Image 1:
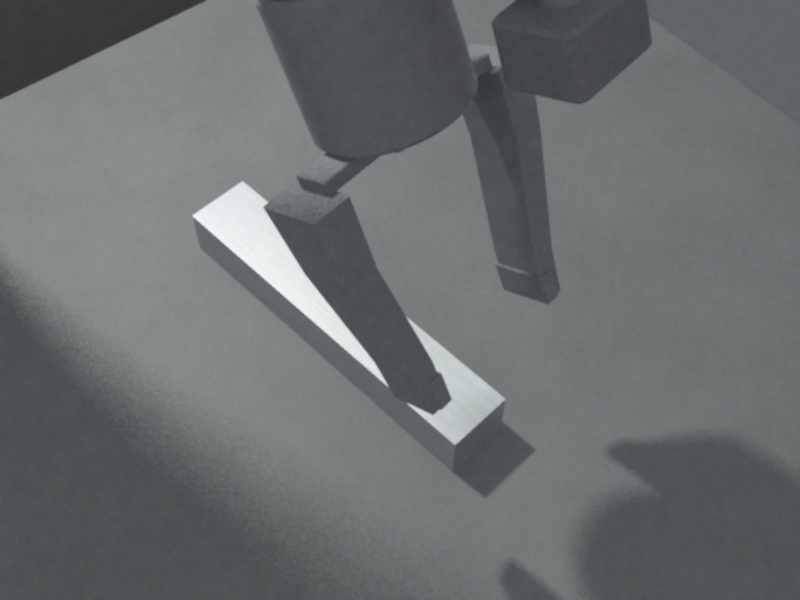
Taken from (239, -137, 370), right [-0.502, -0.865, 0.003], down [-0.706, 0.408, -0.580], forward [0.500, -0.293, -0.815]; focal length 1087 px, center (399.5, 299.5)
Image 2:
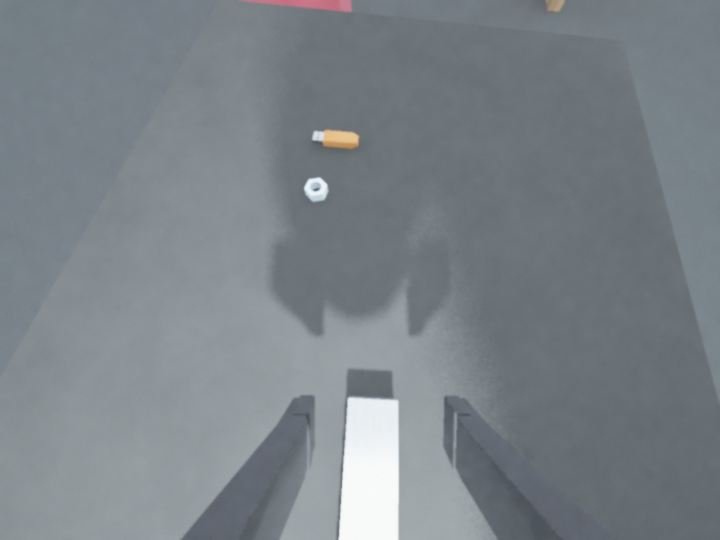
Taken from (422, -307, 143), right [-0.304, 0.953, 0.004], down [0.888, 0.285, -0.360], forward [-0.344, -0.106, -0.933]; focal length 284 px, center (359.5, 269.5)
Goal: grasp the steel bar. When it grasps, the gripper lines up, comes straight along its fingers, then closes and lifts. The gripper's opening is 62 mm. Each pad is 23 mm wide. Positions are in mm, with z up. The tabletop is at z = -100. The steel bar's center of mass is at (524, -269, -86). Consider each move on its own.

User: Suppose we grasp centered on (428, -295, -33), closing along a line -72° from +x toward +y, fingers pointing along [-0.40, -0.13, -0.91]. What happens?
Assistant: The fingers miss it, and close on air.

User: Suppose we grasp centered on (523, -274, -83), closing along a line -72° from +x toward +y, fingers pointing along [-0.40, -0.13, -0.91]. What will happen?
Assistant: It's held firmly, and lifts cleanly.
